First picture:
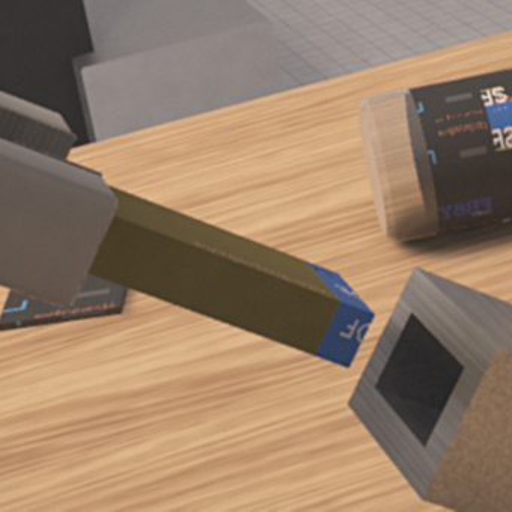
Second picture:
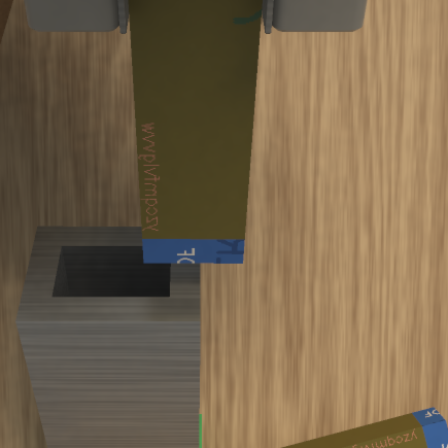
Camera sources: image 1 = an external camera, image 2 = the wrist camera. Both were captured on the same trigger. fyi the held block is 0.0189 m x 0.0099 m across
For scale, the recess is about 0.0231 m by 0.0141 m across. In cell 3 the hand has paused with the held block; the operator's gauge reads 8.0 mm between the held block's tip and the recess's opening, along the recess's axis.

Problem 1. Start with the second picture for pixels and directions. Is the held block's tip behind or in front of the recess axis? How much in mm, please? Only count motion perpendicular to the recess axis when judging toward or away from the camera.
in front, 2.0 mm
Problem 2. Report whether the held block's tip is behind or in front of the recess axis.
in front
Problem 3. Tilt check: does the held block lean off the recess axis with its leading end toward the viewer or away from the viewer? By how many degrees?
away, 0.2°
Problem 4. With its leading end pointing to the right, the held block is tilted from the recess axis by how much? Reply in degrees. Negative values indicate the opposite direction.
-0.2
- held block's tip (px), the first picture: [344, 319]
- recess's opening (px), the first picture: [417, 377]
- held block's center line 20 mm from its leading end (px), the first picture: [238, 280]
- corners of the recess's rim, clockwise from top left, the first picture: [411, 311], [464, 367], [424, 447], [374, 387]
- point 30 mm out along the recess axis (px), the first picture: [254, 318]
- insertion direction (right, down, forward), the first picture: [0.87, 0.35, 0.36]
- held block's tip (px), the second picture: [193, 245]
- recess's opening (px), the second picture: [113, 270]
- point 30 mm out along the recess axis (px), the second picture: [101, 154]
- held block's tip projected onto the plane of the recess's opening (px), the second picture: [193, 273]
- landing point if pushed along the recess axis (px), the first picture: [385, 335]
